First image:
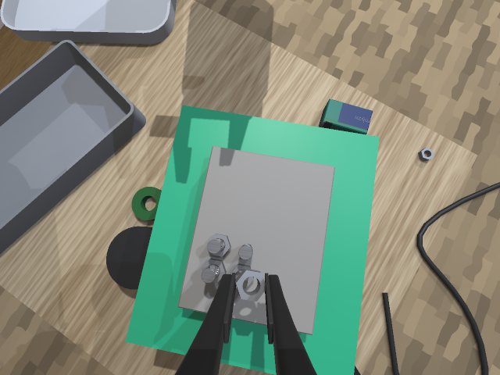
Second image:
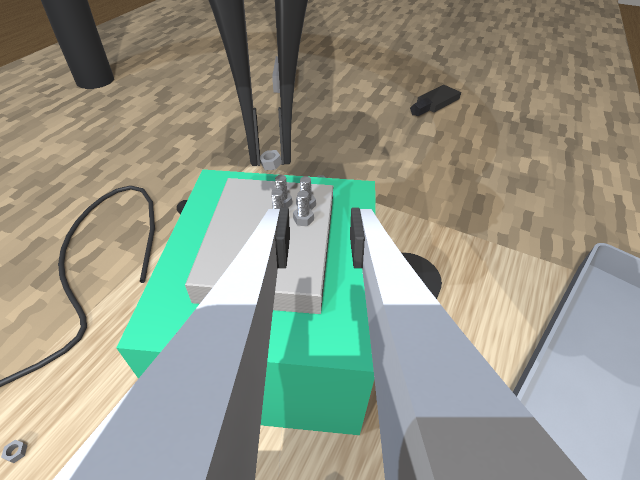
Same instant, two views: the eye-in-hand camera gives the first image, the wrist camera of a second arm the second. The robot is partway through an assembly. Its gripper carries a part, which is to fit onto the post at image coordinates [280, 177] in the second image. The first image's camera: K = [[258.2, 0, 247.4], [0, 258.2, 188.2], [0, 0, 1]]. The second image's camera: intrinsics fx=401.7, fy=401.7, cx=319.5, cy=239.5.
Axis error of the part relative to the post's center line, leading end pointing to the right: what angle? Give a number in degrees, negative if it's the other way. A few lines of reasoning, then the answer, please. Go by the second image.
Leading end at (272, 164)
10 mm back along its center line: (266, 147)
If it were straight, that would be at (270, 147)
The difference has a component of 3.8 px to the left
At about 2.07 px/mm, that's 3.8 / 2.07 = 1.8 mm
Its rear end leans asin(1.8 / 10) = 10° that way, so its leading end points to the right
=> 10
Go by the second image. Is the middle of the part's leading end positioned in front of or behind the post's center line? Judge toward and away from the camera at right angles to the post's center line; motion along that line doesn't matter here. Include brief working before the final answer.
Leading end at (272, 164), post at (280, 177)
Gap along the axis ≈ 9.9 mm
Pushed straight on, it lands at (273, 180)
Its miss has a component of 1.7 px toward the viewer
Scale that way ≈ 1.19 px/mm
Offset = 1.7 / 1.19 = 1.4 mm
=> In front
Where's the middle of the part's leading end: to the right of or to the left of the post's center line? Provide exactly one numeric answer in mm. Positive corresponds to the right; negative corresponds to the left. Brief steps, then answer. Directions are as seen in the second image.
Leading end at (272, 164), post at (280, 177)
Gap along the axis ≈ 9.9 mm
Pushed straight on, it lands at (273, 180)
Its miss has a component of 7.5 px to the left
Scale that way ≈ 1.92 px/mm
Offset = 7.5 / 1.92 = 3.9 mm
=> -3.9
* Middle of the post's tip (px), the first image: (240, 282)
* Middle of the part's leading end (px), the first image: (249, 282)
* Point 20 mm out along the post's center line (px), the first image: (236, 293)
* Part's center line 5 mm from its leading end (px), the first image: (251, 285)
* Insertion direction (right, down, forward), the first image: [0.03, 0.17, 0.99]
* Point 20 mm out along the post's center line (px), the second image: (278, 145)
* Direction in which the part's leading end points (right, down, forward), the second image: [0.17, 0.67, 0.72]
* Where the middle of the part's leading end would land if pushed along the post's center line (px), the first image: (249, 278)
